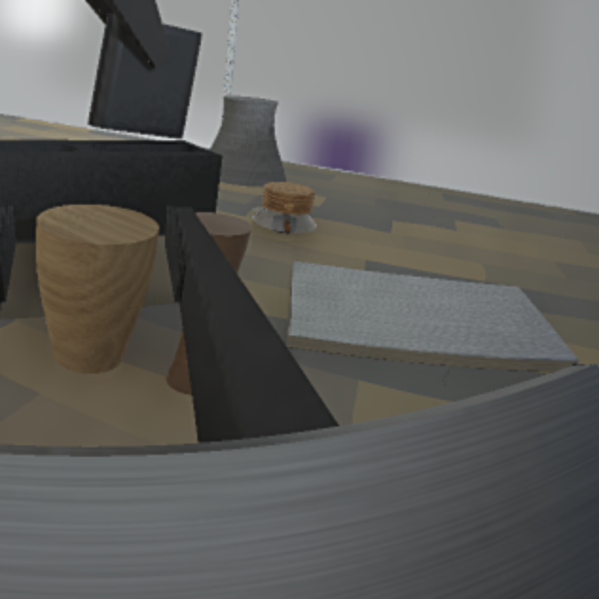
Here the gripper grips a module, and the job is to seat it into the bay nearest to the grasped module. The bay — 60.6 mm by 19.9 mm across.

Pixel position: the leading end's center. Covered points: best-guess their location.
(136, 131)
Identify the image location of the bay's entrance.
(145, 147)
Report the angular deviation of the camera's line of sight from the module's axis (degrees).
83.6
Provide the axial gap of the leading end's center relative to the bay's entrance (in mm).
5
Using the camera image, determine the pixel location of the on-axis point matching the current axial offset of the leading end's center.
(146, 138)
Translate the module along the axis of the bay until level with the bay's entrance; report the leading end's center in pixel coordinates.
(135, 140)
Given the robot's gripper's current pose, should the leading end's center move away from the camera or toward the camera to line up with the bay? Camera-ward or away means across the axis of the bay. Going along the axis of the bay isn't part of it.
Toward
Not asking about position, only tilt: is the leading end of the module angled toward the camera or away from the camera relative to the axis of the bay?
Toward
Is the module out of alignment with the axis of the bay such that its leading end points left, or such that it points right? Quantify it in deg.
6.1 degrees left
